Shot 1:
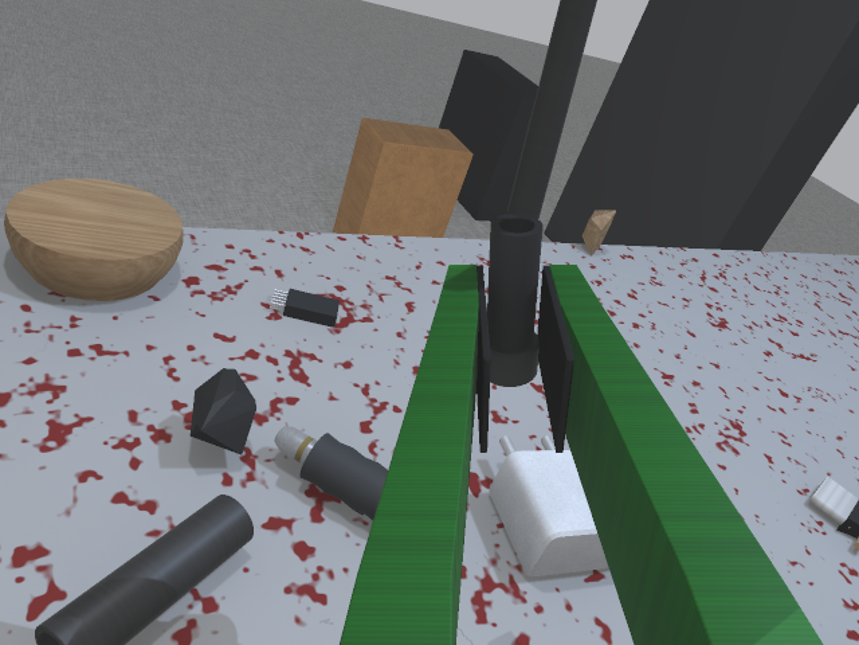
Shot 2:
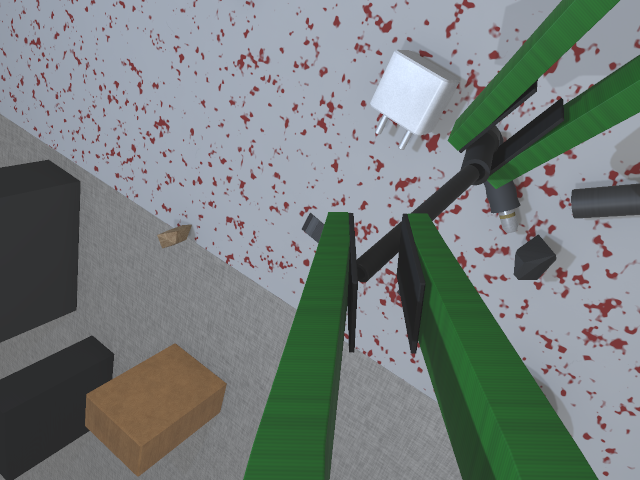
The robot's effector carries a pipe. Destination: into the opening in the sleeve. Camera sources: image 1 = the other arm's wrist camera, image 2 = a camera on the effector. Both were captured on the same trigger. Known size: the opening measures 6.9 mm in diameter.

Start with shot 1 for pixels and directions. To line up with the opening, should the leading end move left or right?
Left
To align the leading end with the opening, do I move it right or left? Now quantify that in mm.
Left, 1.1 mm
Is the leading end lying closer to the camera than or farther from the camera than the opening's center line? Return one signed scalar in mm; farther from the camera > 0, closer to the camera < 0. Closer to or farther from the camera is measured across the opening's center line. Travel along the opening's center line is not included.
0.7
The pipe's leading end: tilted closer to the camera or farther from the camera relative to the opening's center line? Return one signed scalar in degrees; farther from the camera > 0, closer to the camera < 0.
-17
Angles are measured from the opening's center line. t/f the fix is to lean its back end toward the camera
true
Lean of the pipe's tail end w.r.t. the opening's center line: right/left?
Right
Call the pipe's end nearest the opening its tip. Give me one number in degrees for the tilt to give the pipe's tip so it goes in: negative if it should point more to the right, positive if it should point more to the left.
-11°
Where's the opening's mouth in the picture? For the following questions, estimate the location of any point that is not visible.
(516, 224)
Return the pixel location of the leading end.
(523, 215)
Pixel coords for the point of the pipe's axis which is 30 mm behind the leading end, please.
(563, 57)
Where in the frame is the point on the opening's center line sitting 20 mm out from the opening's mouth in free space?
(522, 125)
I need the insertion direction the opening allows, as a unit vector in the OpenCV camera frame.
[0.01, 0.83, 0.55]
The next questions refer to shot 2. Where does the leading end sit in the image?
(470, 173)
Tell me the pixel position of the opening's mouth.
(474, 172)
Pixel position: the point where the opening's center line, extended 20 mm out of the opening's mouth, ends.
(468, 197)
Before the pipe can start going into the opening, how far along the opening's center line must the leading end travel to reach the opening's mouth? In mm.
1.9 mm
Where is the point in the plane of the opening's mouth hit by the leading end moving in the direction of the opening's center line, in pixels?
(471, 171)
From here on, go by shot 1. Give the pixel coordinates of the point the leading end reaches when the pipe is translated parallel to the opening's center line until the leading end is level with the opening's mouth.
(522, 223)
